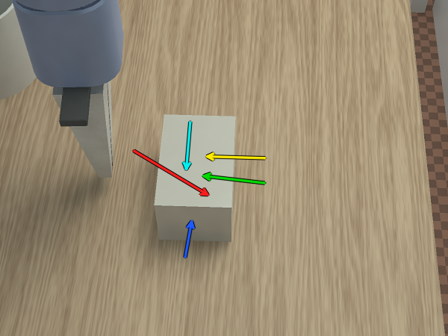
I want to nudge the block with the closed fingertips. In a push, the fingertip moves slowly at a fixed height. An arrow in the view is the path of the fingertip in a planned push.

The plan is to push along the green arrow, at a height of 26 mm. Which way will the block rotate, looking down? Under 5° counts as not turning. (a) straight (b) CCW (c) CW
a
